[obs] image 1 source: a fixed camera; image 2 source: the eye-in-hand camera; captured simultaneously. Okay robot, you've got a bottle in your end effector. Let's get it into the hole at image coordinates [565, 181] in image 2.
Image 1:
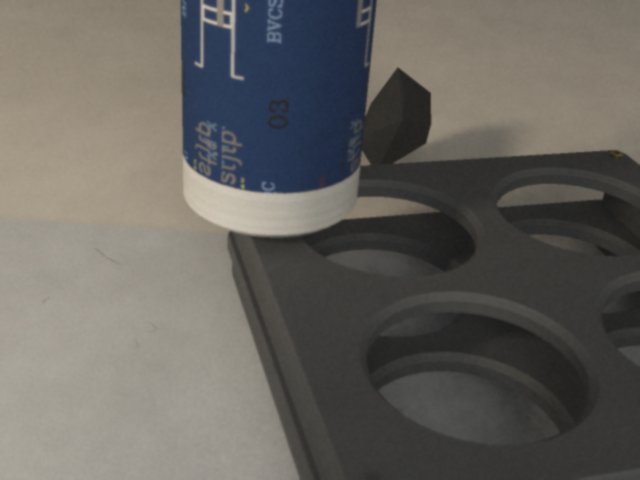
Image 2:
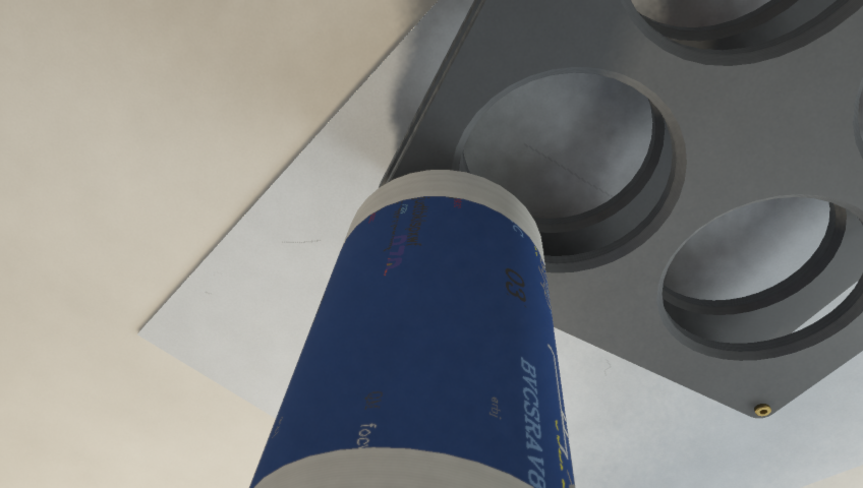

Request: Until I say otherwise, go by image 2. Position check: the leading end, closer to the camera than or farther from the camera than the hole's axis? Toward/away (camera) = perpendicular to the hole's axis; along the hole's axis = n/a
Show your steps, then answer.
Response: Image 2: leading end at x=444, y=253, hole at x=565, y=181
Image 1: leading end at x=270, y=195, hole at x=389, y=223
Let g be the gap along the axis, d the offset away from image 2's camera, and s the offset to the right in image 2
s ≈ -33.4 mm
In image 2 it looks 11.4 mm out along the axis: 0.48 g + 0.85 d + 0.2 s = 11.4
In image 1 it looks 4.2 mm out along the axis: 0.87 g - 0.4 d - 0.28 s = 4.2
Solving: g = 3.1 mm, d = 19.5 mm
So: Farther
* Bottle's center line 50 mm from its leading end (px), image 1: x=277, y=44
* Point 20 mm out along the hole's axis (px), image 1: x=396, y=166
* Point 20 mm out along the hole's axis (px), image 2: x=574, y=222
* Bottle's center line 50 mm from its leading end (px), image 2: x=428, y=390
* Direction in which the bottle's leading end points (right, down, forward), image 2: [0.09, -0.56, 0.82]
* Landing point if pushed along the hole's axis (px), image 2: x=444, y=247
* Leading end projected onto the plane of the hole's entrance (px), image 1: x=270, y=204
